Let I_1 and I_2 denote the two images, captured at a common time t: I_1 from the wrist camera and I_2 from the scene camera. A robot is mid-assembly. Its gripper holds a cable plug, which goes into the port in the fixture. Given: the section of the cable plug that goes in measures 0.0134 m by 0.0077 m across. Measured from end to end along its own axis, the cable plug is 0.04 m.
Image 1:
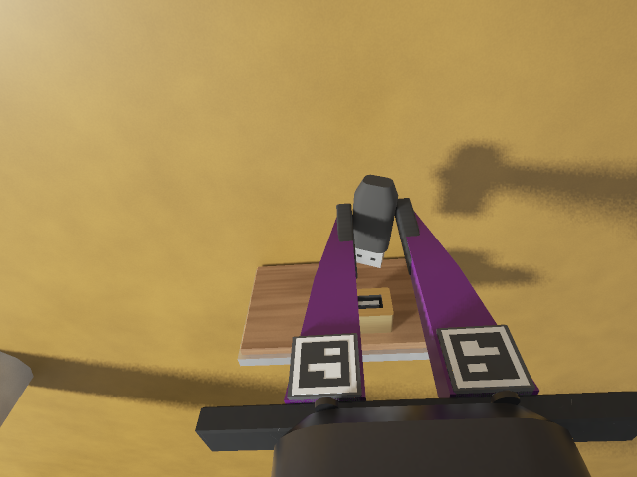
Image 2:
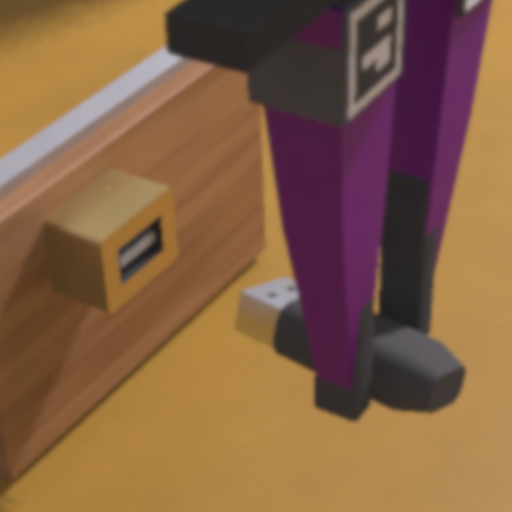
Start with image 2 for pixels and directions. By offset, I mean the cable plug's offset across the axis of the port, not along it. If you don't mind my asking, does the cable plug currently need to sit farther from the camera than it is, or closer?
closer
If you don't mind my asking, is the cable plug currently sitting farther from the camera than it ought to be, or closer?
farther
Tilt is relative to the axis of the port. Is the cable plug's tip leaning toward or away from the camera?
It's leaning away from the camera.
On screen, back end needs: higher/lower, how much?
Higher, 5°
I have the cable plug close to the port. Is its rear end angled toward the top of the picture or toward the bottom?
Bottom
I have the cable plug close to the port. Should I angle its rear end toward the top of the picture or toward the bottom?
Top
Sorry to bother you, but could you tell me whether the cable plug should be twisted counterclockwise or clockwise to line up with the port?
Counterclockwise
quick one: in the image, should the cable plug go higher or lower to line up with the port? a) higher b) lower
a
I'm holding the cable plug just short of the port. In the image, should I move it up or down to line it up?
up
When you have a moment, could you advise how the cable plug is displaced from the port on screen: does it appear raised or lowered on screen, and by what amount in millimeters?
Lowered, 1.9 mm
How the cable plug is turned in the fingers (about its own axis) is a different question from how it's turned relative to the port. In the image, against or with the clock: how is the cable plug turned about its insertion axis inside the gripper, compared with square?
with the clock
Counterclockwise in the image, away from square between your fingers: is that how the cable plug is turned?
No
